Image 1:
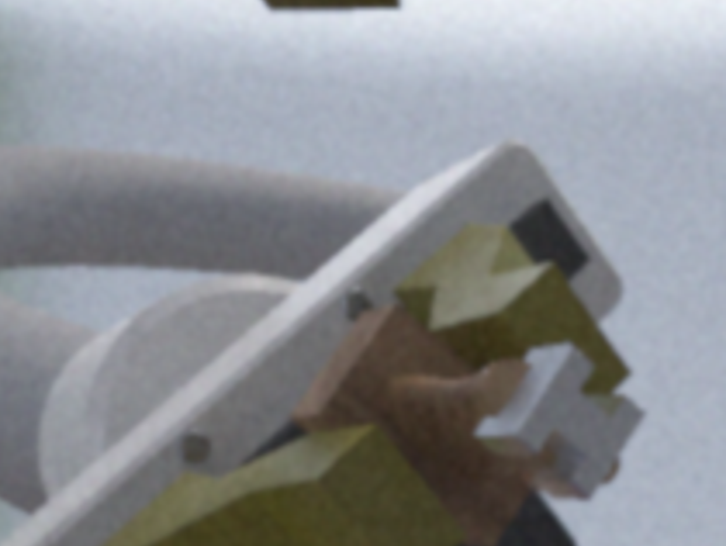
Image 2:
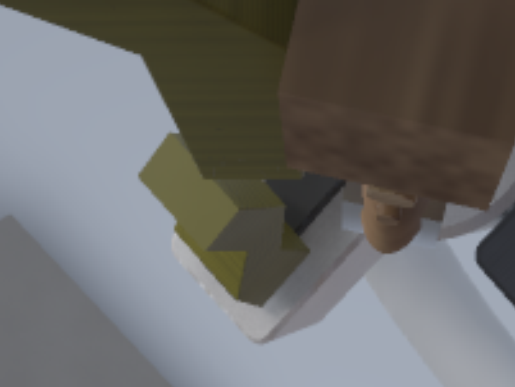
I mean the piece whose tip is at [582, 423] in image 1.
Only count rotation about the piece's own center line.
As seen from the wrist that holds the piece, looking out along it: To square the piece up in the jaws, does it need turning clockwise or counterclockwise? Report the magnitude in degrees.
counterclockwise, 13 degrees

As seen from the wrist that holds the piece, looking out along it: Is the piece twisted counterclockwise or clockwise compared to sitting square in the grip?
clockwise

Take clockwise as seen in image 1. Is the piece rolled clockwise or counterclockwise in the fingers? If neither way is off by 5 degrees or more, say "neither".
counterclockwise

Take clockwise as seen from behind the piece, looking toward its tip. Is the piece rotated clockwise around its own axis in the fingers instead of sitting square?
yes
